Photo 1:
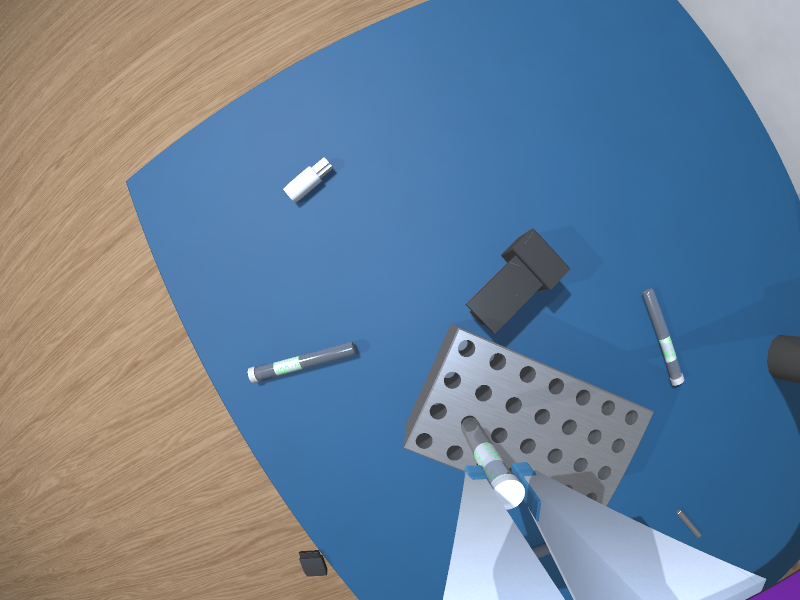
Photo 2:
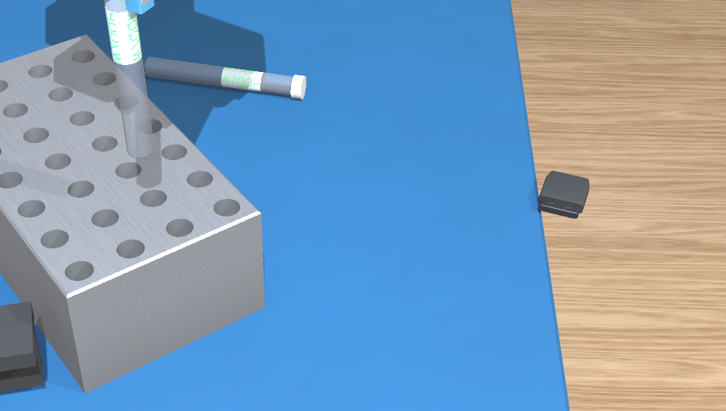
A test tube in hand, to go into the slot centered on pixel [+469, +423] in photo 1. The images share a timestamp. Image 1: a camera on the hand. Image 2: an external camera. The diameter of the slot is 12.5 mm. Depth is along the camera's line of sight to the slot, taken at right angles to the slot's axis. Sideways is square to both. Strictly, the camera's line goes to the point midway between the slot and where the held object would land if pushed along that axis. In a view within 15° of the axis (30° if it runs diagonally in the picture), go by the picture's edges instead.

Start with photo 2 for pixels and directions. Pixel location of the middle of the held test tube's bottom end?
(140, 151)

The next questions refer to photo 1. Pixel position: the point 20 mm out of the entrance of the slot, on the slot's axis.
(473, 431)

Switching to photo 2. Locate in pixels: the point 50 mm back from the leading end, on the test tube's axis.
(127, 54)

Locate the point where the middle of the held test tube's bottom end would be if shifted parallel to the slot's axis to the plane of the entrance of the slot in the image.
(148, 212)

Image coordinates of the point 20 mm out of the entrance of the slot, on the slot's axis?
(149, 165)

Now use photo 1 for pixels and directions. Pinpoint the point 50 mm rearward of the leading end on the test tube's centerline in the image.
(485, 453)

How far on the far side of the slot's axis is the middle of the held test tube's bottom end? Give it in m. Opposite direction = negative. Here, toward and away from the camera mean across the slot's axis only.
-0.0104

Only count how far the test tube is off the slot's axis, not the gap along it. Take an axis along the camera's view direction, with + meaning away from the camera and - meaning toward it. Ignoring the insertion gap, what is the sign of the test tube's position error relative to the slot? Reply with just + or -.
-

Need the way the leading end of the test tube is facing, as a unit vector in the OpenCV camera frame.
[0.00, 0.00, 1.00]

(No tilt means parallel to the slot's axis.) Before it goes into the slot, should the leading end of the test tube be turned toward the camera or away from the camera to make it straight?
away

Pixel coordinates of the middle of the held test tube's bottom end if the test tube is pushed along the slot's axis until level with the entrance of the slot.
(463, 411)

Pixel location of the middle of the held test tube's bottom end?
(470, 425)

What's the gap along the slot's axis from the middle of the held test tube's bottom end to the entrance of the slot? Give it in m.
0.0364 m

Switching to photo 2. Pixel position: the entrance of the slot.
(153, 198)

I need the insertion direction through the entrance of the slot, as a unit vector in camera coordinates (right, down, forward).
[-0.02, 0.75, 0.66]

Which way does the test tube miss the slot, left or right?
left

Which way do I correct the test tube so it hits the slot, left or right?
right
